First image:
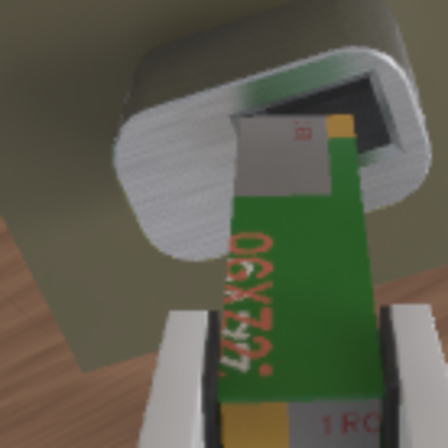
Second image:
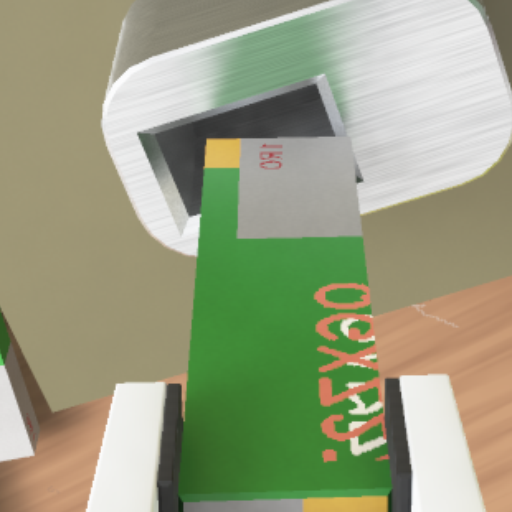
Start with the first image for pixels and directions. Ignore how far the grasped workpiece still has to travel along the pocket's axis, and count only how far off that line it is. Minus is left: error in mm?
-4.3 mm

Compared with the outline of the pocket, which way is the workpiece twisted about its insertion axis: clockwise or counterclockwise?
It's twisted clockwise.
